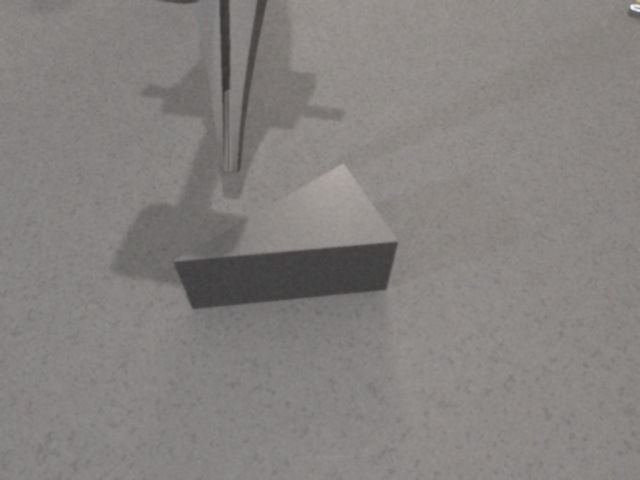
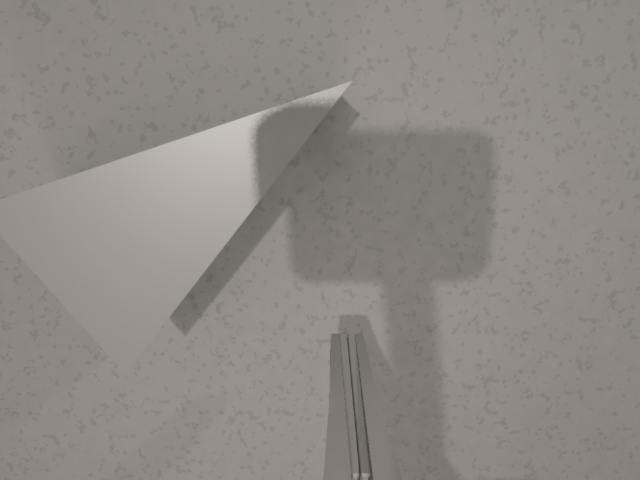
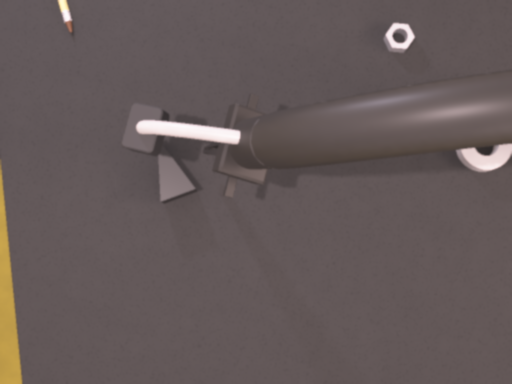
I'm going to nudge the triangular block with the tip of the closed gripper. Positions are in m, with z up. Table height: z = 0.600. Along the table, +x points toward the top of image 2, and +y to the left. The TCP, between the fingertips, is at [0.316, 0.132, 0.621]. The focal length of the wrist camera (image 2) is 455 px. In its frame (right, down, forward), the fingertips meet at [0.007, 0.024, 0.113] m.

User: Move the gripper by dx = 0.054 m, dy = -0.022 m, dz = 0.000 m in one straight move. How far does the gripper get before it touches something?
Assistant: All the way

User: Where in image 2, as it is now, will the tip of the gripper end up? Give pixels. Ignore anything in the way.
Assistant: [450, 111]
